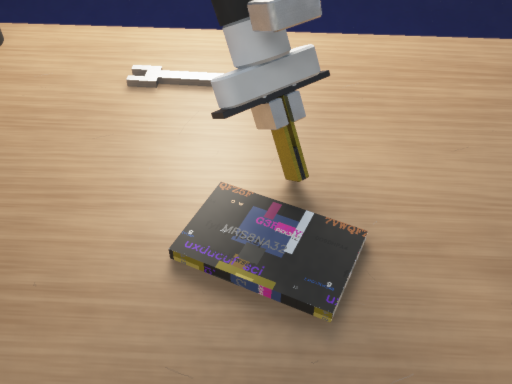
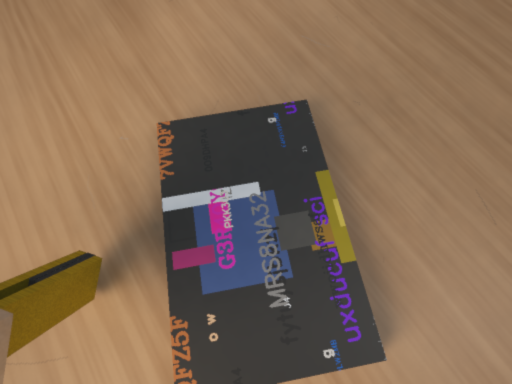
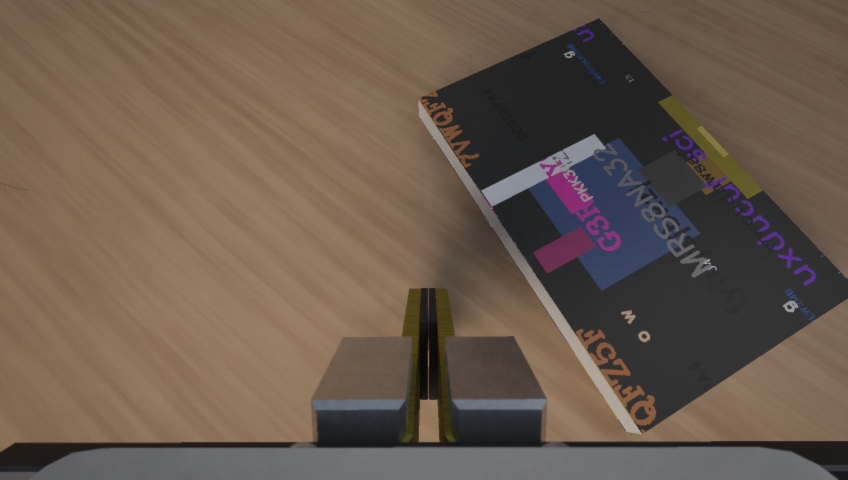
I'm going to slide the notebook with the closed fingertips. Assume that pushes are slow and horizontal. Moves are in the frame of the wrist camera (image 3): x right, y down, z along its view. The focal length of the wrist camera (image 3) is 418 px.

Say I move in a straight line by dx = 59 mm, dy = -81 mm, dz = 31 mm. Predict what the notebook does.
It slides, and turns clockwise by about 35° (seen from above).
